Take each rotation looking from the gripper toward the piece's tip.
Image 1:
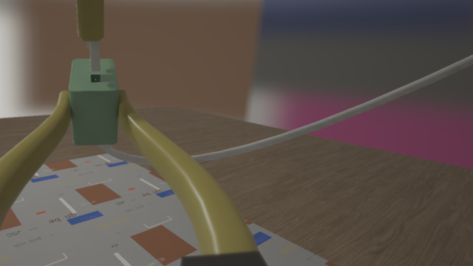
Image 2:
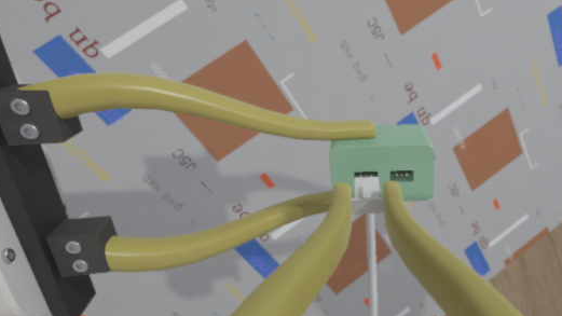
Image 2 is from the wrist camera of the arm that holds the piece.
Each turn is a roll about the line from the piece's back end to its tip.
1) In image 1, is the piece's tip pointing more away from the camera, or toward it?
Away
